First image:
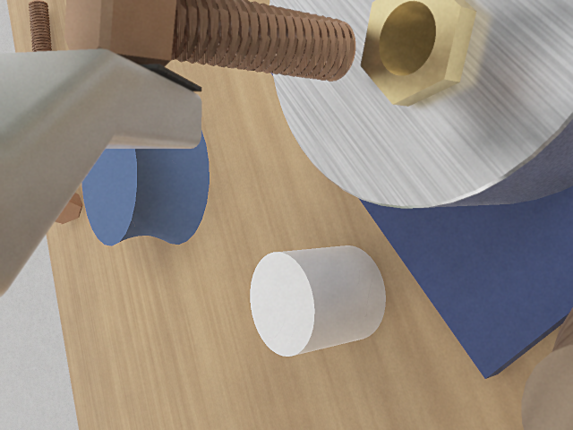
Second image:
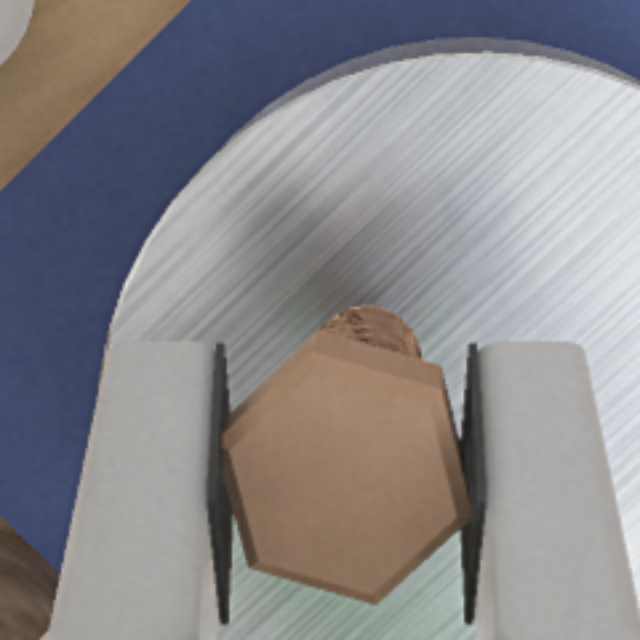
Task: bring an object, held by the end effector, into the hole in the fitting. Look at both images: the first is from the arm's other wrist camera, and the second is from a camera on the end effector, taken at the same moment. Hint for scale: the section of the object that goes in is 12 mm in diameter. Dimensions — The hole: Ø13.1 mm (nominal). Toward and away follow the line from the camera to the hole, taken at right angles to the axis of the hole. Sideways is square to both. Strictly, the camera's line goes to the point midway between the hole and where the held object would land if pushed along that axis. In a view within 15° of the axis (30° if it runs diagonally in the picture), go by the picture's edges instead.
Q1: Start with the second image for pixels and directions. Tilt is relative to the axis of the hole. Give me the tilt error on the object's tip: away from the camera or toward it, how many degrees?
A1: Away from the camera, 2.0°

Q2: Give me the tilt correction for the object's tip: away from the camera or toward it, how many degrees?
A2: Toward the camera, 2.0°

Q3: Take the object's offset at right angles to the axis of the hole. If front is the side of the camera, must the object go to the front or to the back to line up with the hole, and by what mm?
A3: To the back, 15.0 mm.

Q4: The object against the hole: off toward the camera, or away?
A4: toward the camera

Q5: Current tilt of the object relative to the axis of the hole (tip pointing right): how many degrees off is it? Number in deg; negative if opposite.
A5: 0.7

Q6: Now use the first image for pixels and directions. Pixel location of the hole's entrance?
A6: [406, 38]

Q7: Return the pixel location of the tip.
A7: [336, 51]

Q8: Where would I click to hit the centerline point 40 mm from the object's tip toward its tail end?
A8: [145, 18]

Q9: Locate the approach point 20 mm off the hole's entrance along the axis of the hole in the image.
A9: [324, 19]

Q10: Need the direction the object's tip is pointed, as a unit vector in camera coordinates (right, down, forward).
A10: [0.80, -0.04, 0.60]

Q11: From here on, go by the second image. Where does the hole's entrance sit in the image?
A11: [365, 483]

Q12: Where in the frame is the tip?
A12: [367, 357]

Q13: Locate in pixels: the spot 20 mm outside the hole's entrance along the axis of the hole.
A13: [359, 545]

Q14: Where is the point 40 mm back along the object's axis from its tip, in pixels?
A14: [349, 452]

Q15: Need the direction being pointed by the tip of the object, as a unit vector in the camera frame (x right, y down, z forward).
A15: [0.05, -0.16, 0.99]

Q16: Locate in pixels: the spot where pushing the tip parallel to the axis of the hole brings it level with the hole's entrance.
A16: [368, 351]

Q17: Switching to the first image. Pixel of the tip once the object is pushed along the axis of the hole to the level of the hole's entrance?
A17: [347, 53]

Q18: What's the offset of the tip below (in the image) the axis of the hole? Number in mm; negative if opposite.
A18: 4.8

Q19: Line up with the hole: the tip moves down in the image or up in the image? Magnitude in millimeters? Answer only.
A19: up, 4.8 mm

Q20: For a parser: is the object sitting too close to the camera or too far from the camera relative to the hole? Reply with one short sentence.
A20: It is too far from the camera.

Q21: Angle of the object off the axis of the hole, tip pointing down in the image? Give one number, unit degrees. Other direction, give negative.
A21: -1.1
